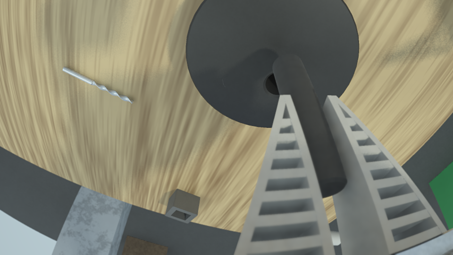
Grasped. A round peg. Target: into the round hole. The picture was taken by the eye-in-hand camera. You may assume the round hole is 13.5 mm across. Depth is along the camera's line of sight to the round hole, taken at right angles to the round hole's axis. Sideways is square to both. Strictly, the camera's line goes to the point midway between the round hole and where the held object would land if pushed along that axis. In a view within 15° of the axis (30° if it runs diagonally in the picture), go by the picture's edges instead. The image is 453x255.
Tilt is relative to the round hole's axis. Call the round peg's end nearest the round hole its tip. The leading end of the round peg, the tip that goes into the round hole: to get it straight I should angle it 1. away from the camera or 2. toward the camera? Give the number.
1
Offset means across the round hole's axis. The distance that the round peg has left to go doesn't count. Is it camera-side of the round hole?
Yes.
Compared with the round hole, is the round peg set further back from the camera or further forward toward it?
Further forward
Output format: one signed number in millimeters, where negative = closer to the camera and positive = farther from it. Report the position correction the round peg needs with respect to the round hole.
15.9
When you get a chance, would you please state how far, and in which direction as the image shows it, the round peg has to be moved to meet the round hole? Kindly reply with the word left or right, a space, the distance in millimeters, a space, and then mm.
left 6.5 mm
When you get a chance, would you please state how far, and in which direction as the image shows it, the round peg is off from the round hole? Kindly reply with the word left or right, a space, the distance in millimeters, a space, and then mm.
right 6.5 mm
